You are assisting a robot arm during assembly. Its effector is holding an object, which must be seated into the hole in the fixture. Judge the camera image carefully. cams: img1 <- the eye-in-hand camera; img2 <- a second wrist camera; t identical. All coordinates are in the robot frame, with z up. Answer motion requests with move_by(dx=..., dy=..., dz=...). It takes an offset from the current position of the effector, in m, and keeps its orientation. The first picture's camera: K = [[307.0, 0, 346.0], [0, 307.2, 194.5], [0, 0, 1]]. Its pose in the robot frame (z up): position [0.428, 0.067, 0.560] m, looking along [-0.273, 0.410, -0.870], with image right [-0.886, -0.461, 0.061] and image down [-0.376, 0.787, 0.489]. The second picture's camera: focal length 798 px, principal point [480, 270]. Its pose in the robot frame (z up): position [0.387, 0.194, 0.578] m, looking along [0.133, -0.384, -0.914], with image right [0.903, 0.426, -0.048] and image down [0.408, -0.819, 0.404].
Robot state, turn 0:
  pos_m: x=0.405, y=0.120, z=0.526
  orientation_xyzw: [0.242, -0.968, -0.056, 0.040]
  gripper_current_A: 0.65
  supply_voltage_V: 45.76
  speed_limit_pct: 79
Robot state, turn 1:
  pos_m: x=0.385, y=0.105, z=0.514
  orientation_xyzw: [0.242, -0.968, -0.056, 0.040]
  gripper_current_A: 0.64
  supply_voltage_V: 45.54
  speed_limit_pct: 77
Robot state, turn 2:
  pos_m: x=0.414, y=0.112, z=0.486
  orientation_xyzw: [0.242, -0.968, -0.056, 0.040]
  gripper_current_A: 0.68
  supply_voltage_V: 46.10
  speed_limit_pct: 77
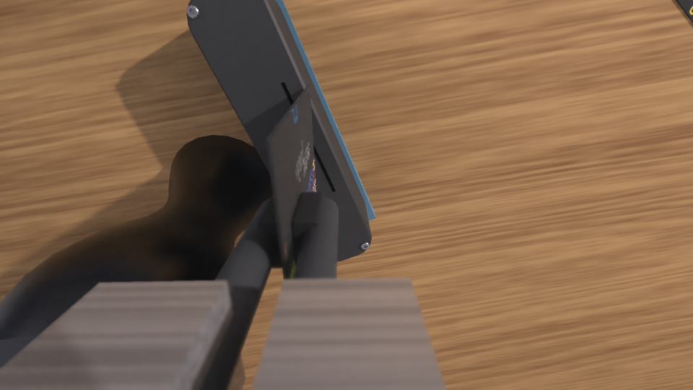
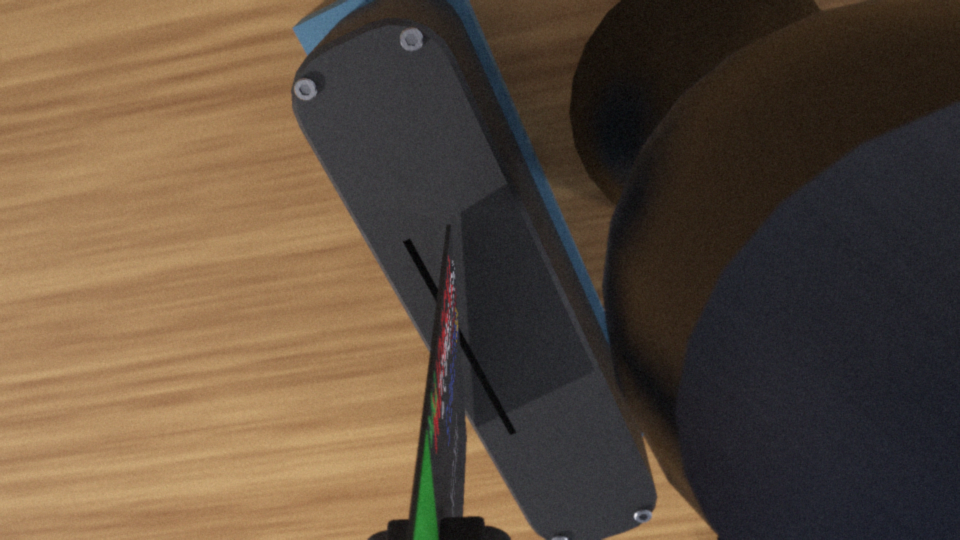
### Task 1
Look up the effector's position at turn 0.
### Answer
x=0.405, y=0.120, z=0.526
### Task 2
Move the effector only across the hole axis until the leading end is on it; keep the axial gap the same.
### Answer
move_by(dx=0.002, dy=-0.002, dz=0.000)
